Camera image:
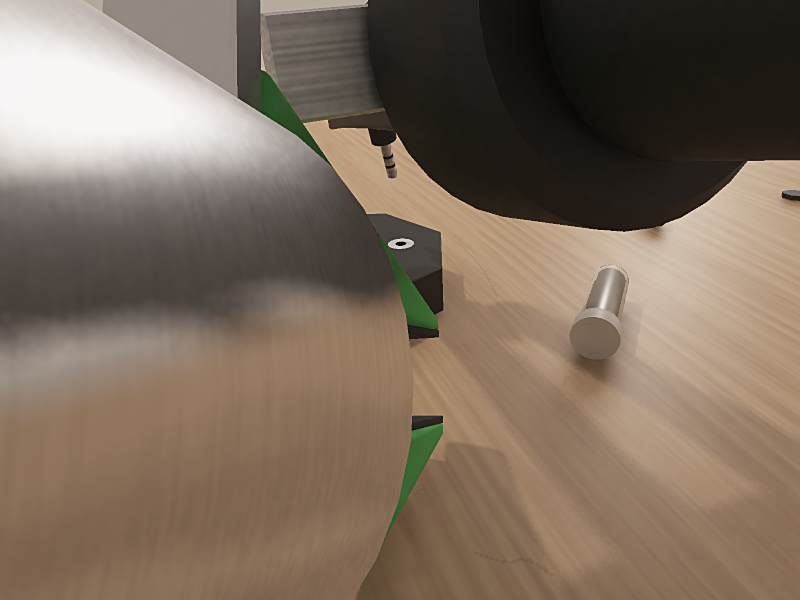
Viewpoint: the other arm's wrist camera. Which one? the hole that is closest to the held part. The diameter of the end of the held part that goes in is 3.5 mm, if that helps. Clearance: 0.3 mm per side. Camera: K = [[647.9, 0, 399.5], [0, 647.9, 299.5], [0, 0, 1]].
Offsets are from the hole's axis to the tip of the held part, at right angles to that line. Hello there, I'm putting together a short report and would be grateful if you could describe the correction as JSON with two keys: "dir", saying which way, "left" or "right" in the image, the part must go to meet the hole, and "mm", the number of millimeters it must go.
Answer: {"dir": "right", "mm": 1.3}

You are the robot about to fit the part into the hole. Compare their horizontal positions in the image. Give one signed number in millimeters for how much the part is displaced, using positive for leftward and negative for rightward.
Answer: +1.3 mm

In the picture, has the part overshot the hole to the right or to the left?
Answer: It has overshot to the left.

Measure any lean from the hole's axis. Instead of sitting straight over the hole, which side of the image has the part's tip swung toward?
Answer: Right

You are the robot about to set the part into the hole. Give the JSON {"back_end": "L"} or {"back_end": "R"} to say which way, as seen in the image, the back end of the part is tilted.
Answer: {"back_end": "L"}

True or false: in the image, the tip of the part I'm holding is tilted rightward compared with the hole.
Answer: True

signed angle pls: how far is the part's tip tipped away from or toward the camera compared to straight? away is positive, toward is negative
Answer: +12°

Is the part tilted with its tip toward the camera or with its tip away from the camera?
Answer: It's tilted 12° with its tip away from the camera.

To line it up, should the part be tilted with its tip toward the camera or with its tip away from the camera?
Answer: Tilt it 12° with its tip toward the camera.

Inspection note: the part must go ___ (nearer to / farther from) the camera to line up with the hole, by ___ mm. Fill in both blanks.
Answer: Nearer to, 3.4 mm

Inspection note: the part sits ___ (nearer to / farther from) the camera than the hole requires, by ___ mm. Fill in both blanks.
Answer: Farther from, 3.4 mm
